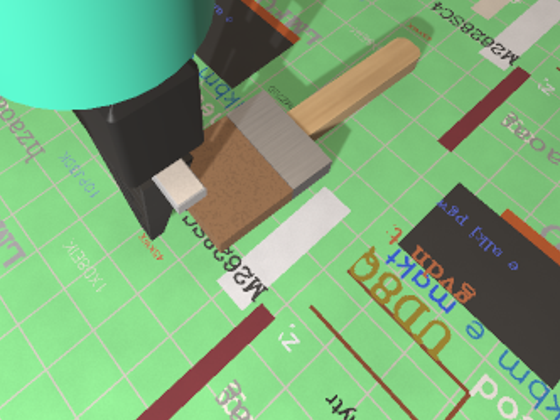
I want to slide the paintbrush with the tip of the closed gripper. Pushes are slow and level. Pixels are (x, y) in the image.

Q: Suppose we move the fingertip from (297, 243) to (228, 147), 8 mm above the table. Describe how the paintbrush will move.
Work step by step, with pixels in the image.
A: In the image, it goes mostly up.
The center of mass is at (284, 137).
The push's line passes left of the center of mass.
Pushing up, left of the center of mass, turns it clockwise.
Answer: It slides, and turns clockwise by about 25° (seen from above).
